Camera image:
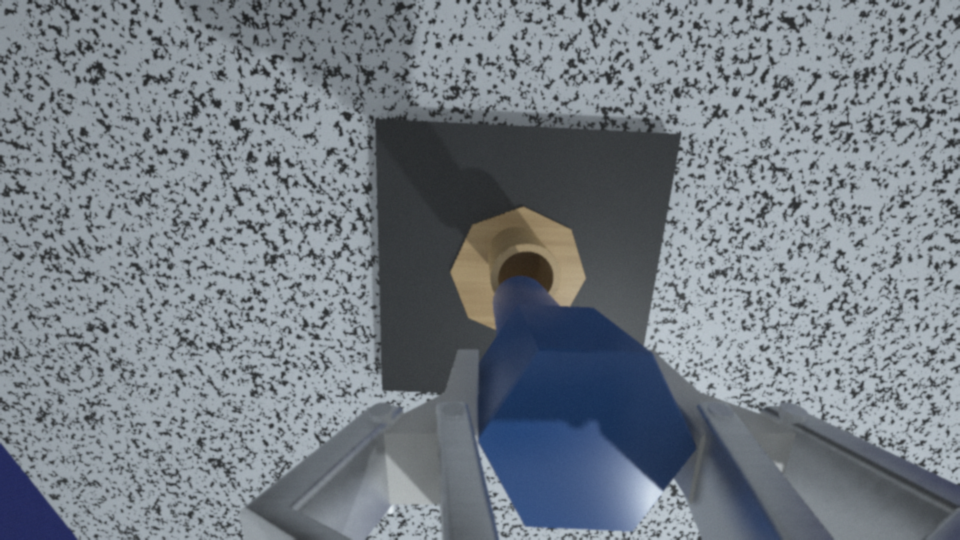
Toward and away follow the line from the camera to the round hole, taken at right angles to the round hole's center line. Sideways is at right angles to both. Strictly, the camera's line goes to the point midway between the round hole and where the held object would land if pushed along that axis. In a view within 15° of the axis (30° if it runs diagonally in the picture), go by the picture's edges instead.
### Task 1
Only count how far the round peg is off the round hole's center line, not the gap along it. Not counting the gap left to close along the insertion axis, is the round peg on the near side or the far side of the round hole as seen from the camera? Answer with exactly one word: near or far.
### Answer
far

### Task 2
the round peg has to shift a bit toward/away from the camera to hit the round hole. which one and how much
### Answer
toward, 9 mm

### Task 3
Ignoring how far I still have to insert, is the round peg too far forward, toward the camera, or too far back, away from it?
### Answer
It's too far back.

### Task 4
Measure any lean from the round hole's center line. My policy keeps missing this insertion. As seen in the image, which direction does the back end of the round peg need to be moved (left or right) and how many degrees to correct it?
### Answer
Left, 2 degrees

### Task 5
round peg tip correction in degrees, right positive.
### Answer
2

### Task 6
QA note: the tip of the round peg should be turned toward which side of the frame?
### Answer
Right

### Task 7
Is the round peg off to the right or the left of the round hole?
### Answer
It's off to the left.

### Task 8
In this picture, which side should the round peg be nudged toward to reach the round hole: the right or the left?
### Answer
It should be nudged toward the right.

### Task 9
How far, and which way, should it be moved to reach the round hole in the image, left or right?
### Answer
8 mm right

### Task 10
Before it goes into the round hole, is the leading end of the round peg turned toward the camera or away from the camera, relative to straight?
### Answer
away
